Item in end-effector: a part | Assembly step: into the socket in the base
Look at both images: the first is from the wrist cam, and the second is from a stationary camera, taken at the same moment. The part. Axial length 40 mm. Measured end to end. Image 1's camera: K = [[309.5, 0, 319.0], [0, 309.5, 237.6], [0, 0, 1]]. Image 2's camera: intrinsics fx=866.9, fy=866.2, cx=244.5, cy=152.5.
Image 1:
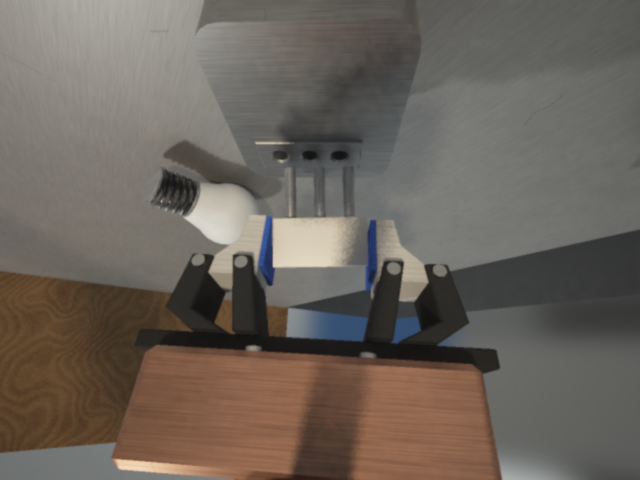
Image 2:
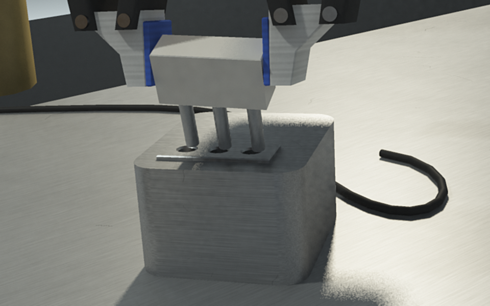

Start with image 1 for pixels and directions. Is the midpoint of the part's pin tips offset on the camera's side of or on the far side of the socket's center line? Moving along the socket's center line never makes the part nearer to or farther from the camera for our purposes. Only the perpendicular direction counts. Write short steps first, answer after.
Image 1: leading end at (319, 168), socket at (309, 156)
Image 2: leading end at (225, 145), socket at (218, 149)
Let g be the gap along the axis, d the offset away from image 1's camera, and s the offset to the right in image 1
s ≈ 4.0 mm
In image 1 it looks 4.2 mm out along the axis: 0.81 g + 0.58 d - 0.01 s = 4.2
In image 2 it looks 1.3 mm out along the axis: 0.95 g - 0.28 d - 0.12 s = 1.3
Solving: g = 2.9 mm, d = 3.3 mm
Answer: far side
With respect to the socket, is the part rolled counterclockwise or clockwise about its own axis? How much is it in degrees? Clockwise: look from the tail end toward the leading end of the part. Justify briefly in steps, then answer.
Across its leading end, its midline runs from (284, 169) to (353, 167)
Matched to the socket, that would run from (285, 169) to (353, 167)
So it's rolled about 1° clockwise
Answer: clockwise, 1 degree
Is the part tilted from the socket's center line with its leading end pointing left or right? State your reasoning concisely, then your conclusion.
Leading end at (319, 168)
30 mm back along its center line: (320, 240)
If it were straight, that would be at (316, 235)
The difference has a component of 5.4 px right
At about 2.54 px/mm, that's 5.4 / 2.54 = 2.1 mm
Its tail end leans asin(2.1 / 30) = 4° that way, so its leading end points left
Answer: left
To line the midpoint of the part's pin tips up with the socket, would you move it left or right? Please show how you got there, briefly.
Leading end at (319, 168), socket at (309, 156)
Gap along the axis ≈ 2.9 mm
Pushed straight in, it lands at (319, 162)
Its miss has a component of 9.8 px right
Scale that way ≈ 2.44 px/mm
Offset = 9.8 / 2.44 = 4.0 mm
Answer: left
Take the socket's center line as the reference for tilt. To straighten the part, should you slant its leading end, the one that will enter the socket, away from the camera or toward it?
away
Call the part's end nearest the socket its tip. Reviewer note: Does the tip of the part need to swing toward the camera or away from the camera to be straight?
The tip needs to swing 20° away from the camera.
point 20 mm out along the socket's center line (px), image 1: (307, 200)
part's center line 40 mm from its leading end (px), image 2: (209, 47)
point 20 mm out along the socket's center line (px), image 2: (215, 95)
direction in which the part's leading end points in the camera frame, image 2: [0.11, 0.78, 0.61]
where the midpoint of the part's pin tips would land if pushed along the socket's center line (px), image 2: (225, 153)
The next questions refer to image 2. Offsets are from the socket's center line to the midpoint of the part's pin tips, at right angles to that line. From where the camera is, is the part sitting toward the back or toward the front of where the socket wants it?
front
